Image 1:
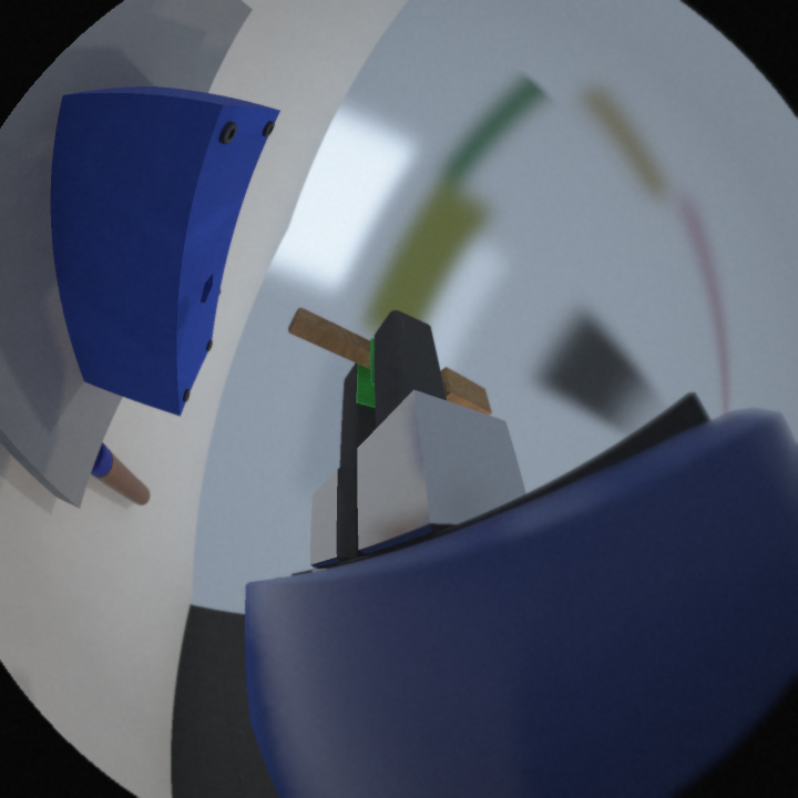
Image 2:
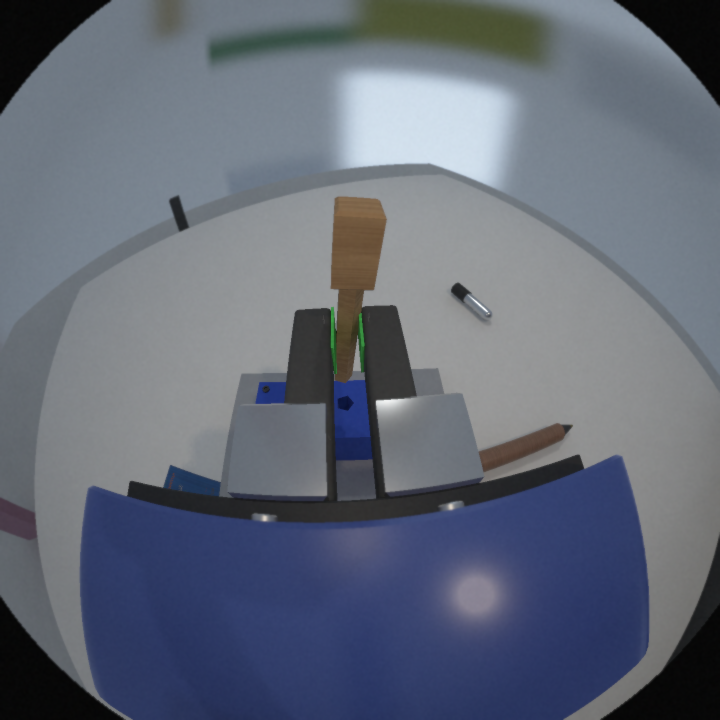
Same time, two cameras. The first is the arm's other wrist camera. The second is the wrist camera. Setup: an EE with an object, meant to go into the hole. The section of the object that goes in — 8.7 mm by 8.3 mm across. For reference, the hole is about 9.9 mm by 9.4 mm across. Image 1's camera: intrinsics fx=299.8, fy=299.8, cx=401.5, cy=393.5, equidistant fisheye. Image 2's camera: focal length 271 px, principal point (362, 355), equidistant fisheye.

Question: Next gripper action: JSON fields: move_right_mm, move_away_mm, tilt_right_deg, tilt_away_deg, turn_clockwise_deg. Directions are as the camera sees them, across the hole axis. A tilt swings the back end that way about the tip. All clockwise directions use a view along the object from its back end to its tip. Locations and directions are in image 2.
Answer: {"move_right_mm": 0.0, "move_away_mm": 1.0, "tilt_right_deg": -5, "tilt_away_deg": 2, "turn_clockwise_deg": 2}
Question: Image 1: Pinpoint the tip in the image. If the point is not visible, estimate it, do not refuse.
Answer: (292, 320)
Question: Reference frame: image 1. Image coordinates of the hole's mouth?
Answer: (207, 289)
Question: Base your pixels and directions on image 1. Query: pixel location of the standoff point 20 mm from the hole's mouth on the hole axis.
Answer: (266, 309)
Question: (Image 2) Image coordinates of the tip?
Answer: (342, 376)
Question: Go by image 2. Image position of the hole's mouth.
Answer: (344, 403)
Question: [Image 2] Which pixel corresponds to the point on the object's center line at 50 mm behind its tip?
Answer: (349, 294)
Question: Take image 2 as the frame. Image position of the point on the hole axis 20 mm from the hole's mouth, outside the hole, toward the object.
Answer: (343, 384)
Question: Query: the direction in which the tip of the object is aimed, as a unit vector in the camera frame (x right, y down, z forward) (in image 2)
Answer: [-0.11, 0.60, 0.80]
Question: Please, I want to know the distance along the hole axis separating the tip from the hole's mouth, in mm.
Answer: 28.8 mm
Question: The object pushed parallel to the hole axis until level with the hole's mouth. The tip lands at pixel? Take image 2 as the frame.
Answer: (345, 404)
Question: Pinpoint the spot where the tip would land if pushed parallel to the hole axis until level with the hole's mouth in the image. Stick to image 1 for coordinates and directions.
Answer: (205, 291)
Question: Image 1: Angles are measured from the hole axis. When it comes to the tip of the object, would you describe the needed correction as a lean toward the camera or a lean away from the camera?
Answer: Away
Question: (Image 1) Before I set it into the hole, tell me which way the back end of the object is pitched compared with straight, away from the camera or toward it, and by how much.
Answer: Away from the camera by 2°
